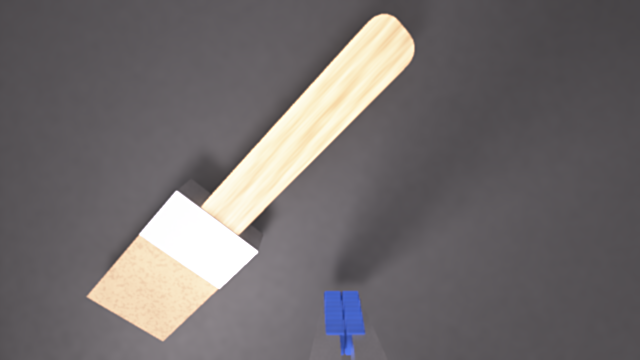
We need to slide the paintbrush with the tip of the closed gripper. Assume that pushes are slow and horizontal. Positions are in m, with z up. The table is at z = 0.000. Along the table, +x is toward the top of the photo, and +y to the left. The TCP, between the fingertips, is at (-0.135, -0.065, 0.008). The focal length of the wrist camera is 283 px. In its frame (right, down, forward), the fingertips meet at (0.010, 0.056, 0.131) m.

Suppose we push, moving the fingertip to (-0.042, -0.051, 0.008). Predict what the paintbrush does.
It slides, and turns counterclockwise by about 15° (seen from above).

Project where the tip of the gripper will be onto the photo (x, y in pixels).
(308, 92)

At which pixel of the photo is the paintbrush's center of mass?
(222, 216)

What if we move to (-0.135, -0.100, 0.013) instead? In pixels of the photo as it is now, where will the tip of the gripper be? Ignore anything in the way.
(420, 307)

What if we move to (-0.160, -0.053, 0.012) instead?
(315, 347)

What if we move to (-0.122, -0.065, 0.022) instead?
(344, 301)
